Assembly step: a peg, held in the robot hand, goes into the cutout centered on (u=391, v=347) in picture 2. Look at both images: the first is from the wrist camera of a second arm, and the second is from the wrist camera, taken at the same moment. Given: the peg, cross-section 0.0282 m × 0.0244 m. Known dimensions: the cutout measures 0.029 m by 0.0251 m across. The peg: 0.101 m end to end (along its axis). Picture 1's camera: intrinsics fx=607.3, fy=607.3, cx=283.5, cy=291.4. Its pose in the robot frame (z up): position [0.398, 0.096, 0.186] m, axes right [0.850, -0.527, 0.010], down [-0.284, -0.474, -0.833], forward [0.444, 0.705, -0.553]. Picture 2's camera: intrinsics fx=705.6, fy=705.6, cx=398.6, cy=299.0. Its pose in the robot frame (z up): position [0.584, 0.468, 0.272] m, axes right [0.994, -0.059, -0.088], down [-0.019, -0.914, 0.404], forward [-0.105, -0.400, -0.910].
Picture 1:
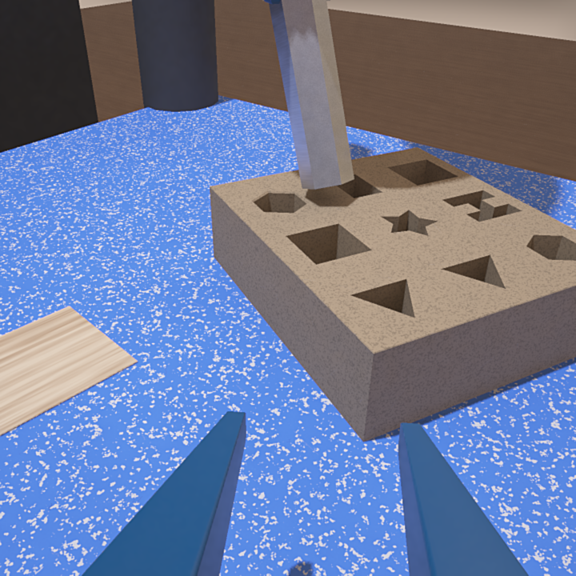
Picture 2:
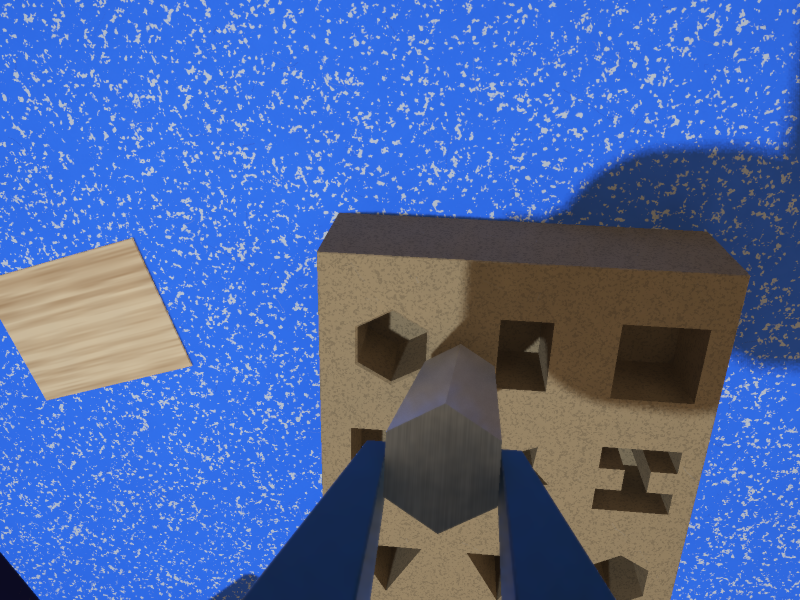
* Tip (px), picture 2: (458, 383)
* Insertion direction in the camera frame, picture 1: [-0.01, 0.83, 0.55]
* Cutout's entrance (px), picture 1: (280, 201)
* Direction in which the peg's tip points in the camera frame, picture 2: [0.12, -0.06, 0.99]

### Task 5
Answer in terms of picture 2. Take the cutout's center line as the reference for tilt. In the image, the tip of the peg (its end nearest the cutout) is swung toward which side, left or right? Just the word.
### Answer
right
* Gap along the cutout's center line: 8.6 mm
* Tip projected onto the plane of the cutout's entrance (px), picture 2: (458, 371)

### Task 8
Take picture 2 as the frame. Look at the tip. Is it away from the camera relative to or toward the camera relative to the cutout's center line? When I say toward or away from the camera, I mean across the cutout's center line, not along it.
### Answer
Away
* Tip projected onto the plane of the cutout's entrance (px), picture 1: (327, 198)
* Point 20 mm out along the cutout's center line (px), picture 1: (280, 166)

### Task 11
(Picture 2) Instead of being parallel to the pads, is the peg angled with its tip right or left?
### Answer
Right
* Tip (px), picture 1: (328, 183)

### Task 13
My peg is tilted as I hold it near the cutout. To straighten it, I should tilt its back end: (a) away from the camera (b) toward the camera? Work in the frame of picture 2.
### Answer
a

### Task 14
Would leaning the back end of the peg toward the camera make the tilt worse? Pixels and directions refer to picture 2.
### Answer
Yes

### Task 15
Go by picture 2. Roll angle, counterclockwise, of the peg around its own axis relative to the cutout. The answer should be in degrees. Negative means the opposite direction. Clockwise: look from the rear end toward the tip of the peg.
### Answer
0

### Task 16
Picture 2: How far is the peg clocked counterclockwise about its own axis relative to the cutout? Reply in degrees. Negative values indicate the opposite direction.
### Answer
0
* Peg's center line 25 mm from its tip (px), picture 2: (455, 397)

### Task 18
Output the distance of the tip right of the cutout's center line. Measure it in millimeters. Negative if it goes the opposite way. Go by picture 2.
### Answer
25.1

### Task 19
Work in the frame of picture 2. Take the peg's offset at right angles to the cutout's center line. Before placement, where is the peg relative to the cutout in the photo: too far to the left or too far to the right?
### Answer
It's too far to the right.
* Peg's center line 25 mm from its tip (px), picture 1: (320, 136)

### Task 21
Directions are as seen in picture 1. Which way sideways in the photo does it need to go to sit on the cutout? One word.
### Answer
left

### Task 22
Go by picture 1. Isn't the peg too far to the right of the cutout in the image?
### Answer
Yes

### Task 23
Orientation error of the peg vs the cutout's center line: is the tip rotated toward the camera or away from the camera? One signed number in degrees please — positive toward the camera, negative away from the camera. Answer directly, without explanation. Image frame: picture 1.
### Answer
17

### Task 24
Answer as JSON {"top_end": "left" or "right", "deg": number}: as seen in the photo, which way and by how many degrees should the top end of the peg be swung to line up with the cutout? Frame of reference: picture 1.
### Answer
{"top_end": "right", "deg": 12}

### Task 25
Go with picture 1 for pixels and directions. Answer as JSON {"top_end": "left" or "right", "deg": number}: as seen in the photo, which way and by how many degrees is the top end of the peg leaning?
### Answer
{"top_end": "left", "deg": 12}
